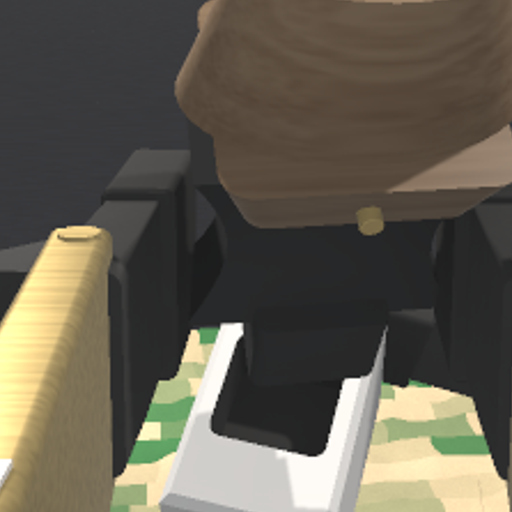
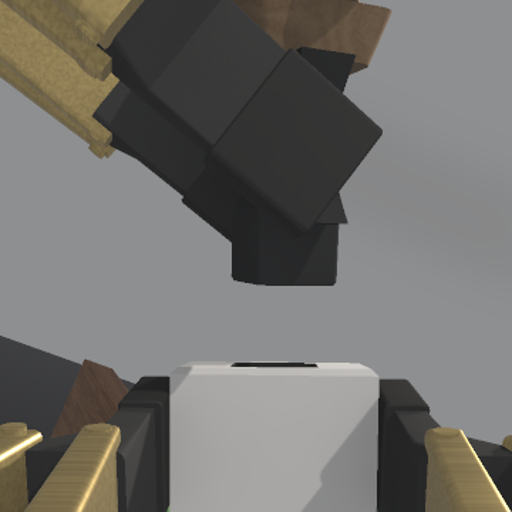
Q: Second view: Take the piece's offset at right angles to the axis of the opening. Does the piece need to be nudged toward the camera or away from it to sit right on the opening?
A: Away from it
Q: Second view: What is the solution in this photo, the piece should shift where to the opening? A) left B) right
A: A
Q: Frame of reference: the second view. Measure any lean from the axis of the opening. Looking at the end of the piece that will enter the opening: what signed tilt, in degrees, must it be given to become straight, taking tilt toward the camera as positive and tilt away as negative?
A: 7°
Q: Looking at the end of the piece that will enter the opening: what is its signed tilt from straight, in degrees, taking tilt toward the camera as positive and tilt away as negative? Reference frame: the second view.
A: -7°
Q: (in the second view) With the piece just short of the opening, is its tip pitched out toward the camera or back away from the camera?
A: Back away from the camera
